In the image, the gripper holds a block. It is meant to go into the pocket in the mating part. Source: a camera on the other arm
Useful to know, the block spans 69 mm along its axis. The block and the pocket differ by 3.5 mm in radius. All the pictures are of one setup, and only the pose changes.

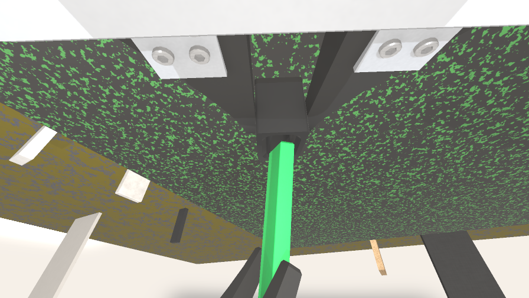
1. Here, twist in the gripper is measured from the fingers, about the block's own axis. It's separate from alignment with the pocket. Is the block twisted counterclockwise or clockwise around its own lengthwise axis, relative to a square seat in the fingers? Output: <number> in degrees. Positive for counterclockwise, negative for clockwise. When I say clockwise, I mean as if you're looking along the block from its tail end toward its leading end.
10
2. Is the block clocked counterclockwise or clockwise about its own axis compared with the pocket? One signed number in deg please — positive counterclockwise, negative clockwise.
-14
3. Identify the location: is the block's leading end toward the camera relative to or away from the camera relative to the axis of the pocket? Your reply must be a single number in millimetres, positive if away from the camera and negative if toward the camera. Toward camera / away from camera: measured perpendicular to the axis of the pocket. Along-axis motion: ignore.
-4.4
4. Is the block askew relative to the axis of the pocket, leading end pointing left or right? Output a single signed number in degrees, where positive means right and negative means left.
7
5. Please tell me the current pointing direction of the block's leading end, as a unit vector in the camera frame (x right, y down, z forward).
[0.08, -0.95, 0.30]

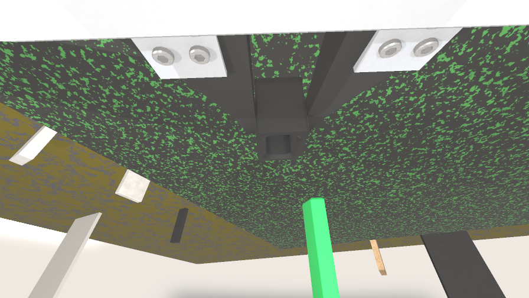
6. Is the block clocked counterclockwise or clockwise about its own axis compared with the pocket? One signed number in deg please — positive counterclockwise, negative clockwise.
-1
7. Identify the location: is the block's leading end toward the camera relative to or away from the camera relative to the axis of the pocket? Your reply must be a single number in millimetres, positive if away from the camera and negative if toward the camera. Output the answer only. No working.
9.1
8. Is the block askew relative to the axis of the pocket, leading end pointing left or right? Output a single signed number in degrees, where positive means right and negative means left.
-1
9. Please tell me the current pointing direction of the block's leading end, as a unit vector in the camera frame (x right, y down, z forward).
[-0.05, -0.92, 0.38]

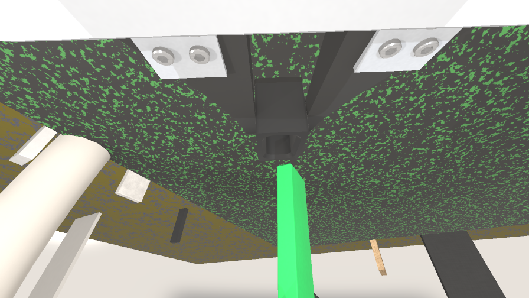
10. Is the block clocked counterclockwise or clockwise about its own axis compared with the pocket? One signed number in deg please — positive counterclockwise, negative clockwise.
25
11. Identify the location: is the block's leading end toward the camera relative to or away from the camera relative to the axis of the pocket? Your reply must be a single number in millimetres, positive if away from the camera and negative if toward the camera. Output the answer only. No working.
-3.9
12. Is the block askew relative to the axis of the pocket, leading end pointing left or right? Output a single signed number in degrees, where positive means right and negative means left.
3
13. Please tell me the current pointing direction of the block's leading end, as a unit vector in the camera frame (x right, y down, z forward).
[0.03, -0.84, 0.54]

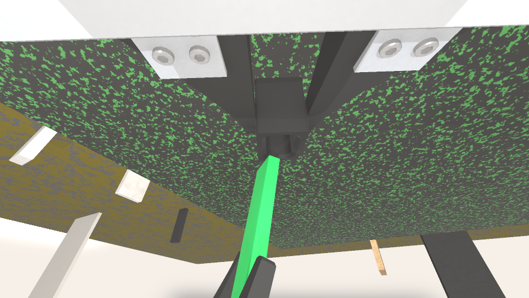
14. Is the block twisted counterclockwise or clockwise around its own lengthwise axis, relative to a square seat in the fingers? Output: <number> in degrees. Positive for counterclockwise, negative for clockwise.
1
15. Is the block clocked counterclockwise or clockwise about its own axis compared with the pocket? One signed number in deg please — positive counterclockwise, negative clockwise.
-21
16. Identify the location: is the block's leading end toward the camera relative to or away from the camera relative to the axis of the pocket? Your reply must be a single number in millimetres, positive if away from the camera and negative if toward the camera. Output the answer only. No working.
14.5
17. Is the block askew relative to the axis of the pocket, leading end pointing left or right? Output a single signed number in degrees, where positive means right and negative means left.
10
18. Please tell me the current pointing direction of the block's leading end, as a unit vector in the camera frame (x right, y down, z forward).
[0.16, -0.79, 0.59]

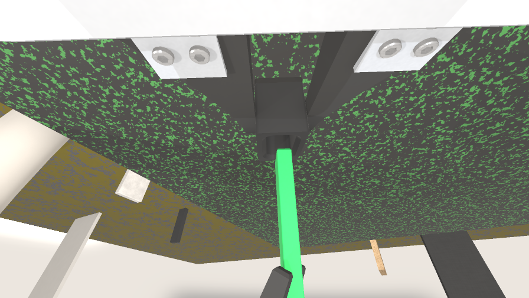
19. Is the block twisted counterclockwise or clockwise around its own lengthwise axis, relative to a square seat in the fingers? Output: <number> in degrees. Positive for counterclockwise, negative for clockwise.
-20
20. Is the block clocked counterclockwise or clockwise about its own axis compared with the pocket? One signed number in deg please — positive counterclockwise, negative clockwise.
0
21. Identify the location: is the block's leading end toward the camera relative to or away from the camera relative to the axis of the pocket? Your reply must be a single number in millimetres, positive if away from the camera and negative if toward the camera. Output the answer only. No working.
-1.9
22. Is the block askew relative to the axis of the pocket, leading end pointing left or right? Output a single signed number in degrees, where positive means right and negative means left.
0
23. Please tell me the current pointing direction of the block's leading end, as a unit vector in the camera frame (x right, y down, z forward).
[-0.03, -0.93, 0.37]

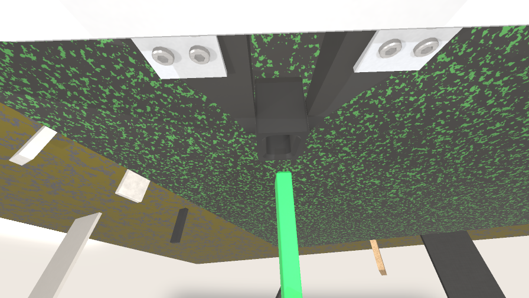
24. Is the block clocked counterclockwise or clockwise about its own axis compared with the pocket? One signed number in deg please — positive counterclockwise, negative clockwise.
0
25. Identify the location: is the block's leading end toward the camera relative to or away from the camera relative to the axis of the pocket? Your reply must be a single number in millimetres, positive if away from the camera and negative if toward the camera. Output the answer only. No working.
0.0
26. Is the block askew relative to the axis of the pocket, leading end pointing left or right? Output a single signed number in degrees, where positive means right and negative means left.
0
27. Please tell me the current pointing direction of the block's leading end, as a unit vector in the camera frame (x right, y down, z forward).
[-0.04, -0.93, 0.37]
